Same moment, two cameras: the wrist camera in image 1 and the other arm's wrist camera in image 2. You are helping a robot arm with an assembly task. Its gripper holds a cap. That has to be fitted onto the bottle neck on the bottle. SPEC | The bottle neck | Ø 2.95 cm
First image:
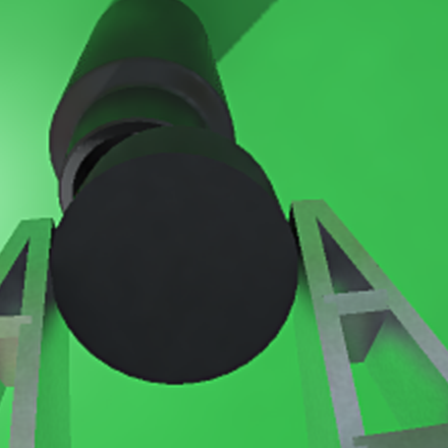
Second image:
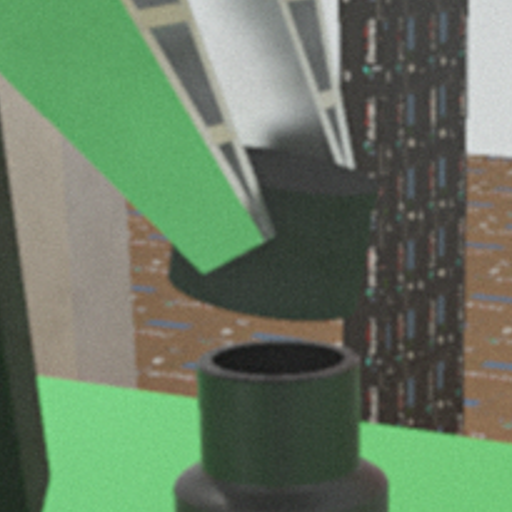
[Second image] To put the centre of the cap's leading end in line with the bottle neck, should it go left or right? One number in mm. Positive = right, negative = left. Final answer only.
2.5
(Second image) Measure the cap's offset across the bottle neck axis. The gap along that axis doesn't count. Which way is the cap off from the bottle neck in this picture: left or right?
left
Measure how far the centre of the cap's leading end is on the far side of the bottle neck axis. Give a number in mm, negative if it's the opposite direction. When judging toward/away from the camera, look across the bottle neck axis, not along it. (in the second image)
-6.4
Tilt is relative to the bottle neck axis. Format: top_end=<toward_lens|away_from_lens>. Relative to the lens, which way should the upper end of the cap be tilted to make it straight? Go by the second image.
top_end=away_from_lens
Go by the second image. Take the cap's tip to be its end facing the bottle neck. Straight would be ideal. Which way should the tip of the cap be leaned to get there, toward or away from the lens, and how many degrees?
Toward the lens, 2°
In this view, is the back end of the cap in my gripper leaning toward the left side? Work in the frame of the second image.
No
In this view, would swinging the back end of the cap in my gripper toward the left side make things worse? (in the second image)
No
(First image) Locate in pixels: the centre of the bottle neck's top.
x=138, y=195
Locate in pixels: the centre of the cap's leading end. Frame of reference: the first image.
x=178, y=226
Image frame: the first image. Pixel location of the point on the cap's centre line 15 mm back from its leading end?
x=175, y=258
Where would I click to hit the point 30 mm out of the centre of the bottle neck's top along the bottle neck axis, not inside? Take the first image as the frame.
x=132, y=286
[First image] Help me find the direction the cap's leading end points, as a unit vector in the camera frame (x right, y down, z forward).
[-0.01, -0.24, 0.97]
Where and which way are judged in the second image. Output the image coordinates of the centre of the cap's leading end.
x=262, y=292
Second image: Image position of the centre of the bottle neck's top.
x=278, y=358
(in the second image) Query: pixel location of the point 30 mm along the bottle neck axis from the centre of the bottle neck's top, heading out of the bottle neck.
x=273, y=190
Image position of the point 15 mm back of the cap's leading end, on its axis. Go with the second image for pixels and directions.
x=275, y=208
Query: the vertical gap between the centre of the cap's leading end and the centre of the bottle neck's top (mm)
13.5
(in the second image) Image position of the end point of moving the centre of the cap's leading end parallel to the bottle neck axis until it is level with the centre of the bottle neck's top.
x=264, y=367
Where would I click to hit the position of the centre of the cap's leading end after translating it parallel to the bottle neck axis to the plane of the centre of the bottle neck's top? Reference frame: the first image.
x=176, y=191
